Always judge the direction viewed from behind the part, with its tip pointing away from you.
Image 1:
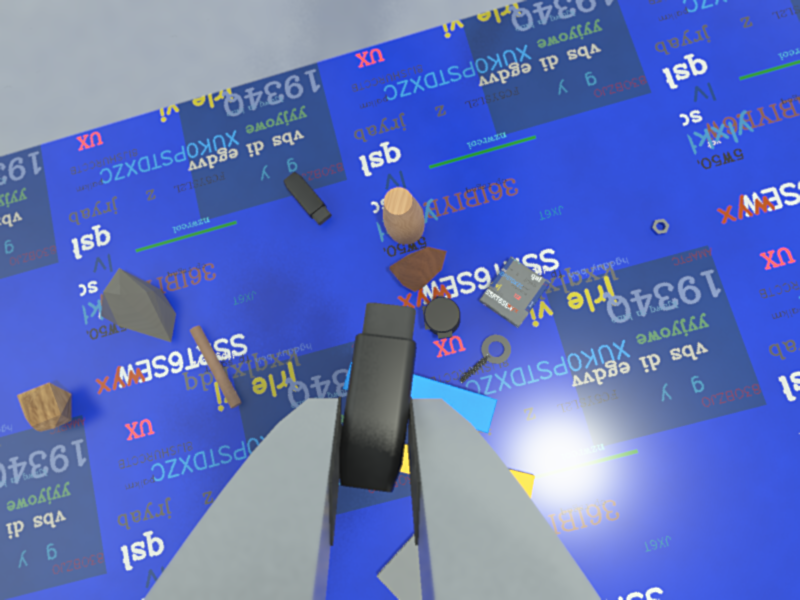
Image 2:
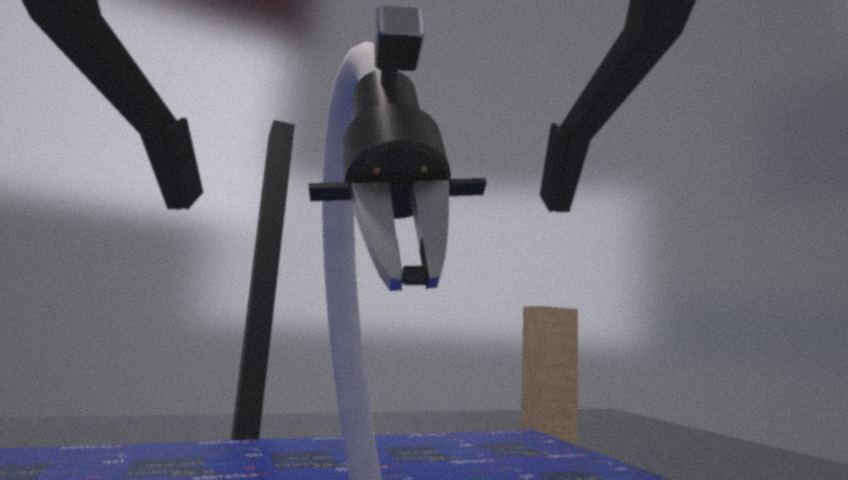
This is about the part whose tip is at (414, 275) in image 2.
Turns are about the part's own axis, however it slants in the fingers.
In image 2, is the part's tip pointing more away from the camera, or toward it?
Toward
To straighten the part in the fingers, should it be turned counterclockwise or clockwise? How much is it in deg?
Clockwise, 4°
